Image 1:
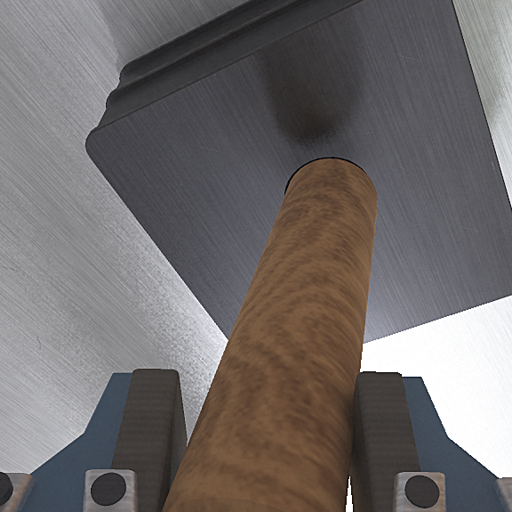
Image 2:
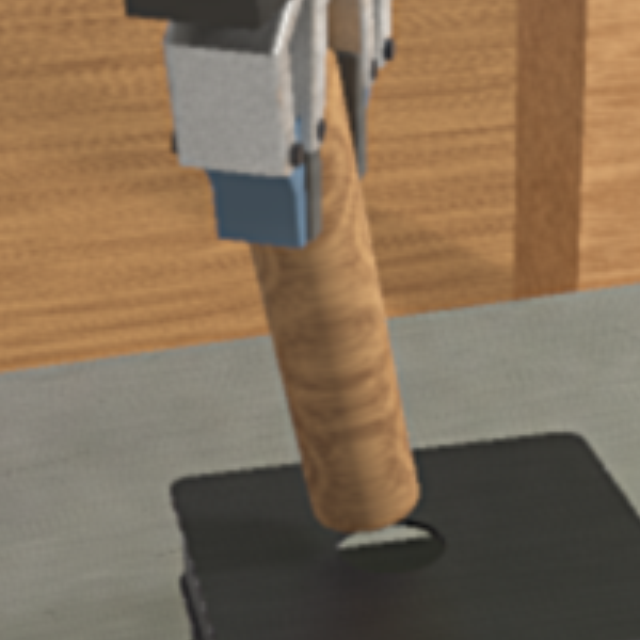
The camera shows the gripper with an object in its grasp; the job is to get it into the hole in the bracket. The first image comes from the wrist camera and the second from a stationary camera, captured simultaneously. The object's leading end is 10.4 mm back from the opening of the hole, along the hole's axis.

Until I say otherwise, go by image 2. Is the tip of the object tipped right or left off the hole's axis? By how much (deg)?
8° right
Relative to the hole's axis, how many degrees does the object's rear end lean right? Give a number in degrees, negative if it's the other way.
-8
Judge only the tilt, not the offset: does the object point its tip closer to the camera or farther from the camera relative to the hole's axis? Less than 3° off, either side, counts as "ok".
farther
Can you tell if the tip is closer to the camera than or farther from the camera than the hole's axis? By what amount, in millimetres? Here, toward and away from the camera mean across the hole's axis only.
1.5 mm farther
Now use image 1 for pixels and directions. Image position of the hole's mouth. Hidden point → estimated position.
[328, 196]
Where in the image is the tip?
[332, 198]
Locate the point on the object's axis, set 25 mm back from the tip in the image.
[321, 243]
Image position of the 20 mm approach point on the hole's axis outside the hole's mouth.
[333, 235]
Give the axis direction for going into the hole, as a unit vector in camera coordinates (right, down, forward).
[-0.01, -0.64, 0.77]
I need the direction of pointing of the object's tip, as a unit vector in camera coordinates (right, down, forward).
[0.17, -0.55, 0.82]
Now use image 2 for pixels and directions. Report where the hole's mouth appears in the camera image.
[391, 545]
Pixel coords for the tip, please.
[366, 505]
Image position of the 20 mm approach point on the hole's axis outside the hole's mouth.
[389, 471]
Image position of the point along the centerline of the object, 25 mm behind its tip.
[348, 419]
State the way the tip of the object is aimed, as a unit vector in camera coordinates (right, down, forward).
[0.10, 0.71, 0.70]
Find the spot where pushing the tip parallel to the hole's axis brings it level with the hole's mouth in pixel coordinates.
[368, 542]
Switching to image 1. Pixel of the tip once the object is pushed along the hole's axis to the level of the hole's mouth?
[329, 179]
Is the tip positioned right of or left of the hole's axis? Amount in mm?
1.0 mm right
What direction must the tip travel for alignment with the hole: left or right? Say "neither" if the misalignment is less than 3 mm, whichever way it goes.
neither
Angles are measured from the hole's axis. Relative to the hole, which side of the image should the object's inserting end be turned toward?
Left
